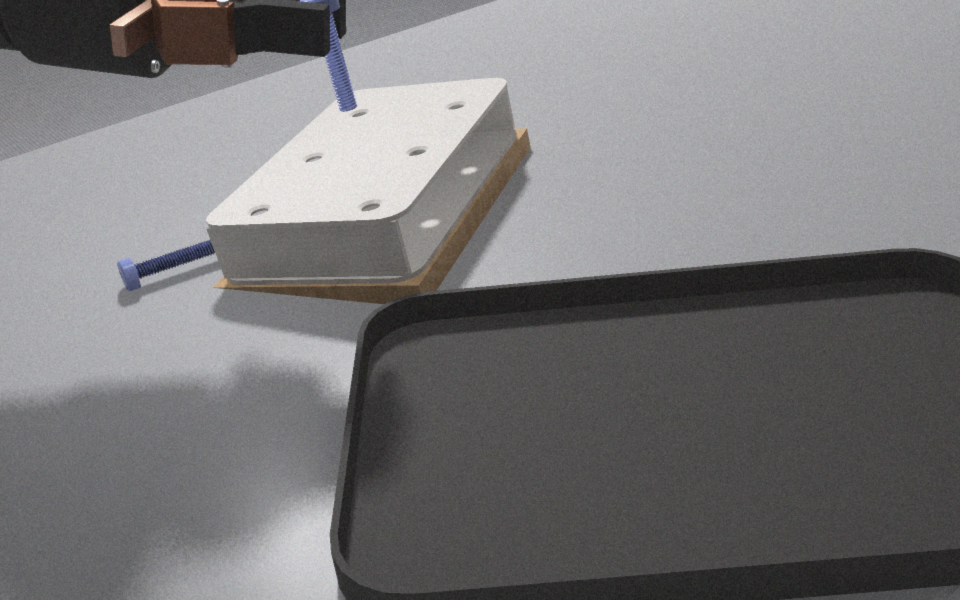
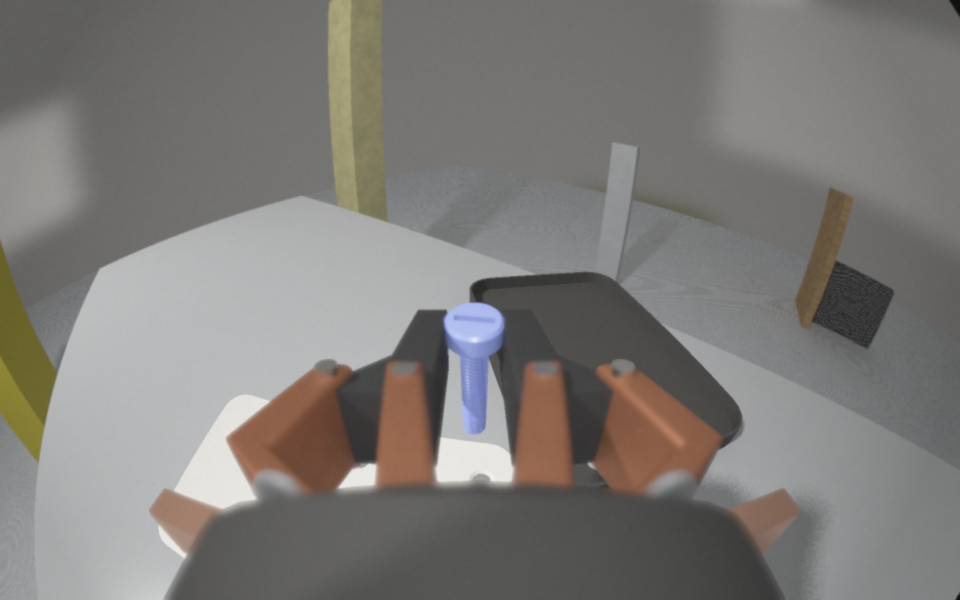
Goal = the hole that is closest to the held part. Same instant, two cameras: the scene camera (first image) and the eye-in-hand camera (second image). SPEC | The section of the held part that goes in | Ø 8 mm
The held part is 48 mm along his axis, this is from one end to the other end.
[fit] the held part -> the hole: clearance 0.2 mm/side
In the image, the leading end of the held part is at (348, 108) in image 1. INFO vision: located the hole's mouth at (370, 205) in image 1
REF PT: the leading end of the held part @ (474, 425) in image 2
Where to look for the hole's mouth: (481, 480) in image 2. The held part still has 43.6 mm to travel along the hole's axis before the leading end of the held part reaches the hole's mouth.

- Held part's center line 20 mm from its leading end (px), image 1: (335, 62)
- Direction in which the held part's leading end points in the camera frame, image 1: [0.20, 0.85, 0.49]
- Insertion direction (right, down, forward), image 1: [0.20, 0.85, 0.49]
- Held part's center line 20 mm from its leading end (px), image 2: (474, 389)
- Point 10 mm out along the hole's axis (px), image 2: (482, 470)
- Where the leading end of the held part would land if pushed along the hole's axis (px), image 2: (474, 478)
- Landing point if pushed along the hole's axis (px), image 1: (374, 201)
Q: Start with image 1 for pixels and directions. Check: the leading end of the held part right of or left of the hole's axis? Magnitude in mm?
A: 2.3 mm right
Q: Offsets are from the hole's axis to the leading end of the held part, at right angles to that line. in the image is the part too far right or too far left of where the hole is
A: too far right
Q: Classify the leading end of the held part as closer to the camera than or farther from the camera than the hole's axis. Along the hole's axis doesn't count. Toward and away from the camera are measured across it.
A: Farther
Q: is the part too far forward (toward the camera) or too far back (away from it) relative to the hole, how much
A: too far back, 2.6 mm
